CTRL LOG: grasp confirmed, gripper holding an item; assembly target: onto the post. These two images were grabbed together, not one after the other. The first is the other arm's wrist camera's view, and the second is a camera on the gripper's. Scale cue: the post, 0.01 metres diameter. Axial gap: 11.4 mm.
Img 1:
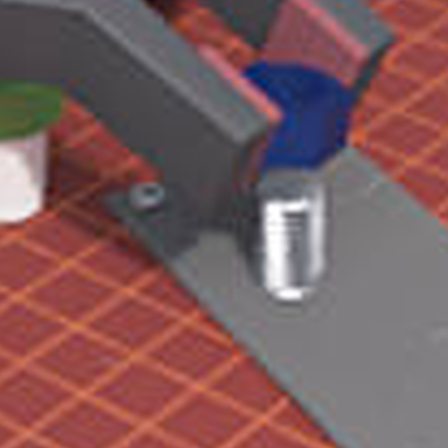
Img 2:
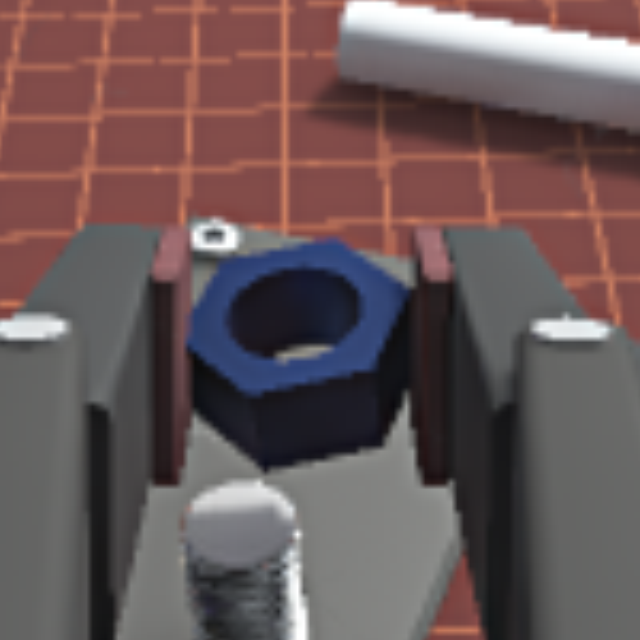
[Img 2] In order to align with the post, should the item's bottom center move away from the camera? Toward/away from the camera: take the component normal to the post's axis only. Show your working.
Img 2: bottom at (308,392), post at (239,523)
Img 1: bottom at (283,143), post at (290,187)
Let g be the gap along the axis, d the offset away from img 2's camera, and s the offset to the right in img 2
s ≈ 6.3 mm
In img 2 it looks 9.6 mm out along the axis: 0.68 g + 0.73 d - 0.02 s = 9.6
In img 1 it looks 6.1 mm out along the axis: 0.85 g - 0.29 d - 0.44 s = 6.1
Solving: g = 11.4 mm, d = 2.7 mm
Final answer: No

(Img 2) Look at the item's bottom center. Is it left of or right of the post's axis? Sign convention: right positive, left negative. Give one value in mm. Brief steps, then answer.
Bottom at (308,392), post at (239,523)
Gap along the axis ≈ 11.4 mm
Pushed straight on, it lands at (314,492)
Its miss has a component of 77.0 px right
Scale that way ≈ 12.16 px/mm
Offset = 77.0 / 12.16 = 6.3 mm
Final answer: 6.3

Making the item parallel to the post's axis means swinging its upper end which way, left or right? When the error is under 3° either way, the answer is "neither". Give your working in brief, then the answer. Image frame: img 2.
Bottom at (308,392)
10 mm back along its center line: (291,297)
If it were straight, that would be at (302,296)
The difference has a component of 11.6 px left
At about 13.07 px/mm, that's 11.6 / 13.07 = 0.9 mm
Its upper end leans asin(0.9 / 10) = 5° that way, so its bottom points right
Final answer: Right
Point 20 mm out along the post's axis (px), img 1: (293,64)
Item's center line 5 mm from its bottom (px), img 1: (285,111)
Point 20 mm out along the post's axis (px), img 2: (222,339)
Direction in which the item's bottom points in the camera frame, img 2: [0.13, 0.80, 0.58]
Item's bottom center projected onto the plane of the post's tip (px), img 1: (281,212)
